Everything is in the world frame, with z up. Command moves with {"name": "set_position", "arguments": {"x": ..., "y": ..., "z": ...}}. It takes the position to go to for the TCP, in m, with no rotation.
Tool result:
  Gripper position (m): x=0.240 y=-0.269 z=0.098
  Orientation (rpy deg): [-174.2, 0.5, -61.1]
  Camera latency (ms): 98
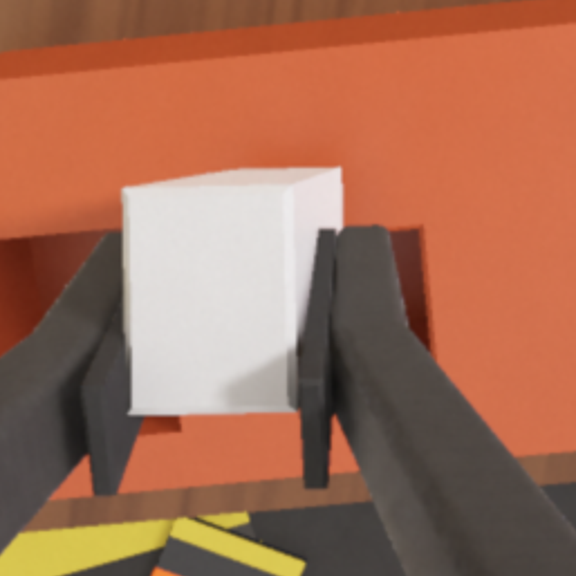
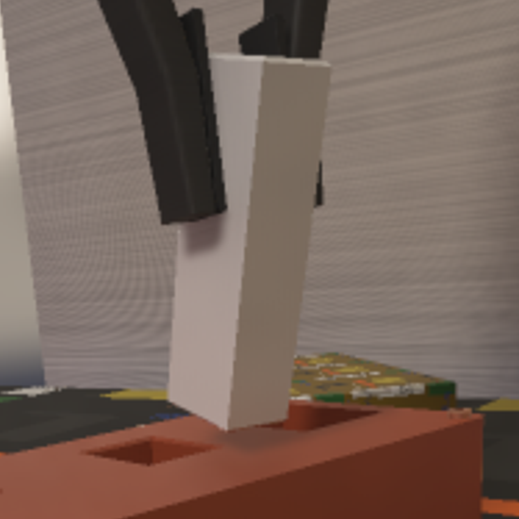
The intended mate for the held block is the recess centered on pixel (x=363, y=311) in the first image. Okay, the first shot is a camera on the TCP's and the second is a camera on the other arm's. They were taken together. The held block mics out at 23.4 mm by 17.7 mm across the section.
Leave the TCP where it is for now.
{"name": "set_position", "arguments": {"x": 0.240, "y": -0.269, "z": 0.098}}
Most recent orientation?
[-174.2, 0.5, -61.1]
